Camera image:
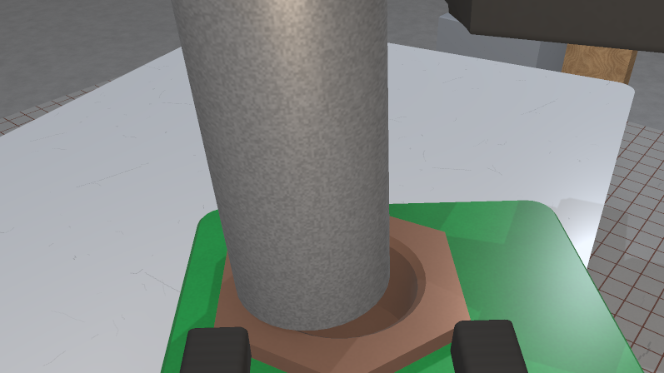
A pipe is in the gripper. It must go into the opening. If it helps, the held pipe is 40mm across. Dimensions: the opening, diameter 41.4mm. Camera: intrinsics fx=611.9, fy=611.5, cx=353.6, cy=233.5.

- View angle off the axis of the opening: 49°
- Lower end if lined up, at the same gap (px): (340, 266)

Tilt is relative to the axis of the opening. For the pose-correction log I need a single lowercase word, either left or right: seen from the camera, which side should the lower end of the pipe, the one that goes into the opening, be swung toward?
left
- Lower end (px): (312, 273)
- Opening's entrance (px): (340, 275)
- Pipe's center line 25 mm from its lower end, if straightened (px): (309, 192)
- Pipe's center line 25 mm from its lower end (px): (303, 194)
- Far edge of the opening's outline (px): (338, 229)
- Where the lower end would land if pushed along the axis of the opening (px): (313, 282)
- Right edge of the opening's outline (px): (417, 273)

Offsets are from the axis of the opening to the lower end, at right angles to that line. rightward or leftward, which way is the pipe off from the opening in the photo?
leftward

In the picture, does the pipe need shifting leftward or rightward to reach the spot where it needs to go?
It needs shifting rightward.
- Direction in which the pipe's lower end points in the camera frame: [0.04, 0.78, 0.62]

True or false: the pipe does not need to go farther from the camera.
False

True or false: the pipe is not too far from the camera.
True

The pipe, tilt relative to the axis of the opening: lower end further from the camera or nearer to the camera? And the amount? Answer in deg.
1° further

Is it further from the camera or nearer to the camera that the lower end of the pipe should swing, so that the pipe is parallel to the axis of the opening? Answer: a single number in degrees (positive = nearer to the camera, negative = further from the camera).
1
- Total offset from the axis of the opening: 7.6 mm
